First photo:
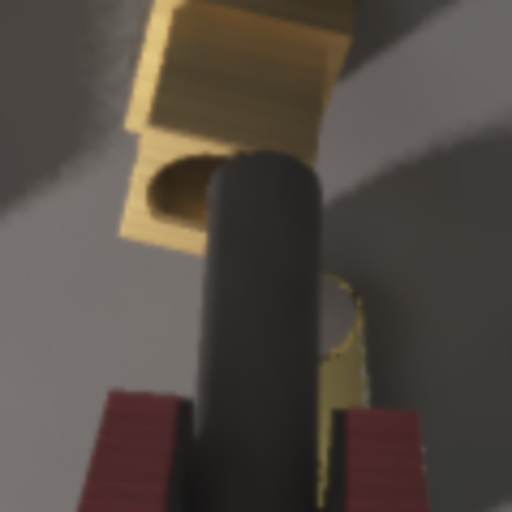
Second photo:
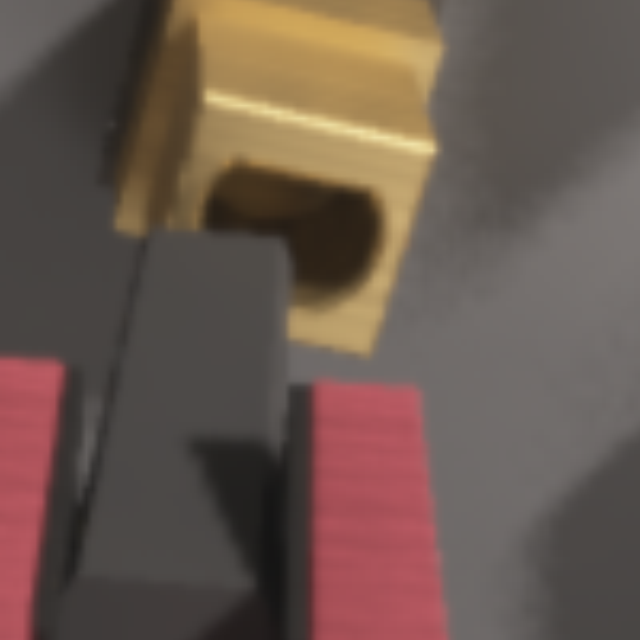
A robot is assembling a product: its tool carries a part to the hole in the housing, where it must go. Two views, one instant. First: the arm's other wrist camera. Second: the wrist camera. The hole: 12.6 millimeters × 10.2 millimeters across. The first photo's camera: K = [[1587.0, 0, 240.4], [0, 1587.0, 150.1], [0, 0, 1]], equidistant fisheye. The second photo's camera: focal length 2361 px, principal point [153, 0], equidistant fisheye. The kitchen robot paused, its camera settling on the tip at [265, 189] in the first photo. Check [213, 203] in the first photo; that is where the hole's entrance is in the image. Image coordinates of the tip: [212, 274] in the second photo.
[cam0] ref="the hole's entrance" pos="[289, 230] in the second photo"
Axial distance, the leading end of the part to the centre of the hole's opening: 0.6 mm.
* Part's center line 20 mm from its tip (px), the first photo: [259, 354]
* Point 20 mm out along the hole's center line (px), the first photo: [186, 359]
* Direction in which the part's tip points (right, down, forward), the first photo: [0.04, -0.72, 0.69]
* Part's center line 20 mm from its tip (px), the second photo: [196, 392]
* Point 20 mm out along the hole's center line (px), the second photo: [305, 357]
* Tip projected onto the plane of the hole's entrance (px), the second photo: [212, 270]
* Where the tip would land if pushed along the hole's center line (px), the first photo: [266, 185]
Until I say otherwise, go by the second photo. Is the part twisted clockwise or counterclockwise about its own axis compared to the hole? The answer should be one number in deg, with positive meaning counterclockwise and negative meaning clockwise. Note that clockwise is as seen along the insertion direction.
+10.9
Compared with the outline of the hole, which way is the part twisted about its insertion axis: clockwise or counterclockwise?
It's twisted counterclockwise.
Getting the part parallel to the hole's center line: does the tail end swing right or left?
Right
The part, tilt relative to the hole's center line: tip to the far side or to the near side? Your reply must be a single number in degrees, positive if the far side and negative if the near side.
+2.9
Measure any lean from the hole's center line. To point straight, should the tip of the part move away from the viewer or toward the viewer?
toward
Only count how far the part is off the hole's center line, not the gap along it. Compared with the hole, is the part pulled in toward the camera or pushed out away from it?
Pushed out
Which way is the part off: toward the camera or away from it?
Away from the camera, 2 mm.
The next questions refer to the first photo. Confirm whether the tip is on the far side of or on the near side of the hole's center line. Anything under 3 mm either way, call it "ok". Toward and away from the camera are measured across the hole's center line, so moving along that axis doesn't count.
Near side
